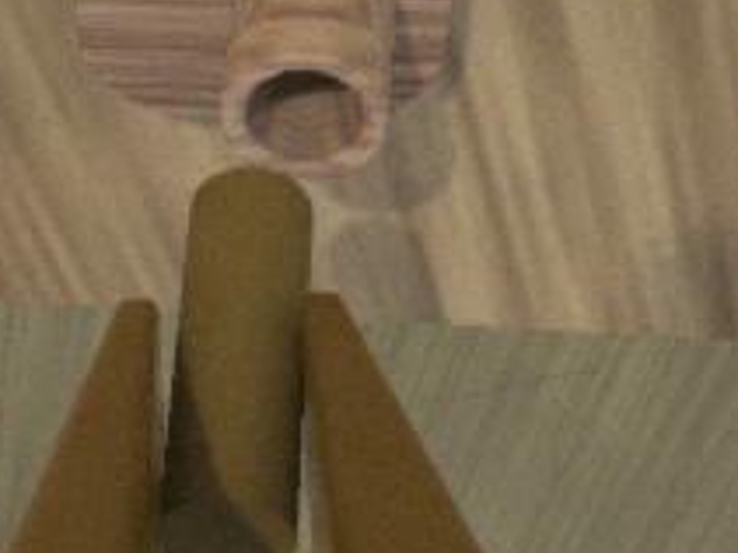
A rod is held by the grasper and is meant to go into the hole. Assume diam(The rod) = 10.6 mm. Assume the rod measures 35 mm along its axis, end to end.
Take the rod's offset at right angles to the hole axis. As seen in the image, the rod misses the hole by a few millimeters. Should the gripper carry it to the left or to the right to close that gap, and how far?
To the right, 4 mm

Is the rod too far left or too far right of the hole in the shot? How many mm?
Left, 4 mm

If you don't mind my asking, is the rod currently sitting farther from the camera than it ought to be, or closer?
closer

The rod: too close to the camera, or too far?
Too close

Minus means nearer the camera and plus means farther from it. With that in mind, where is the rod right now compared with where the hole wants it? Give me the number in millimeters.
-1 mm
